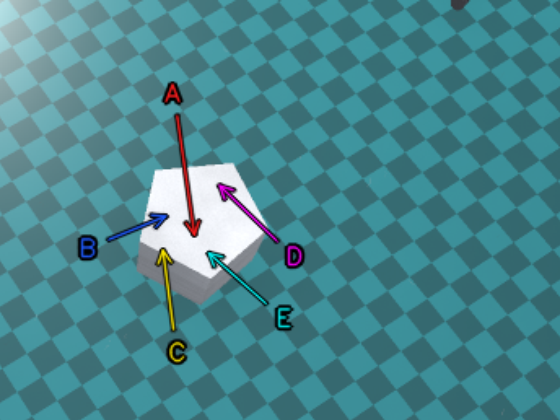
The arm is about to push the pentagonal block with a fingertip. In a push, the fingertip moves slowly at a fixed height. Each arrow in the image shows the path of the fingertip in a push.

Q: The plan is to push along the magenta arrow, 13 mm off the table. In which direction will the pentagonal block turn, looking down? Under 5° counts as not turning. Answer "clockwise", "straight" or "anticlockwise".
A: anticlockwise
